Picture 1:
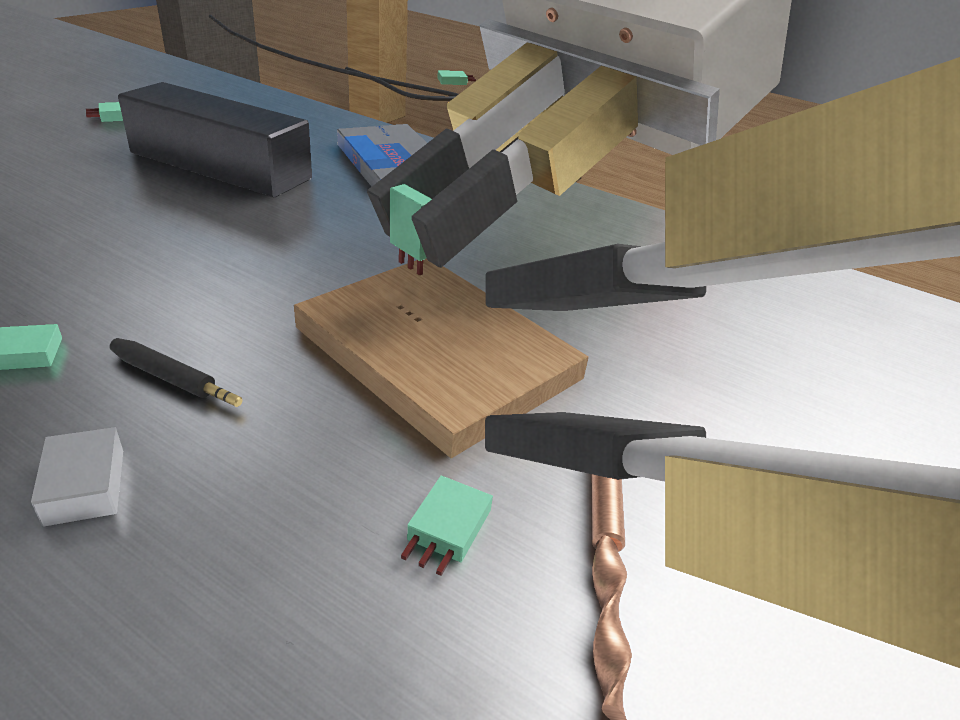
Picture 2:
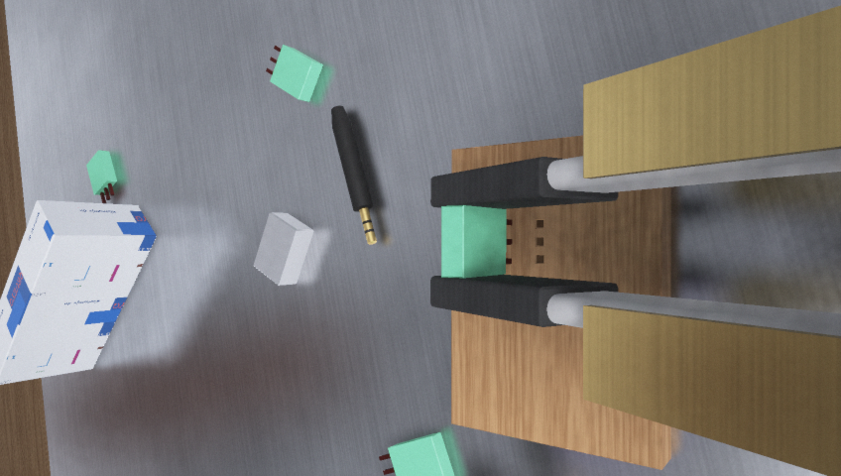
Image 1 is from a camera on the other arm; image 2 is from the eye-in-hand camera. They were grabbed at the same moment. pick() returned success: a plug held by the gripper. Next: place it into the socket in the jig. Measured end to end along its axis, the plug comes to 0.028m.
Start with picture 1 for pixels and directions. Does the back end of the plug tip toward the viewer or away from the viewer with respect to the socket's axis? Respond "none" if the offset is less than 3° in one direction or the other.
none
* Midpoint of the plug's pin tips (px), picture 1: [410, 268]
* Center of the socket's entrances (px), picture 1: [409, 312]
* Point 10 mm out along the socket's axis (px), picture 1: [409, 289]
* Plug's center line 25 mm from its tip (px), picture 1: [412, 202]
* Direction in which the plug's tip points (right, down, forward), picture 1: [-0.08, 0.80, 0.60]
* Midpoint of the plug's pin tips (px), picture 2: [509, 241]
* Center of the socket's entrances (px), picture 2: [539, 241]
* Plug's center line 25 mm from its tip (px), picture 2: [458, 241]
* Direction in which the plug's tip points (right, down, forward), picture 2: [0.59, 0.00, 0.81]
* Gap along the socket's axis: 18.9 mm
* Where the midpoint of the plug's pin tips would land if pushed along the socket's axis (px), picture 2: [539, 241]
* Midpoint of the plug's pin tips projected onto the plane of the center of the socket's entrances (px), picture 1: [409, 313]
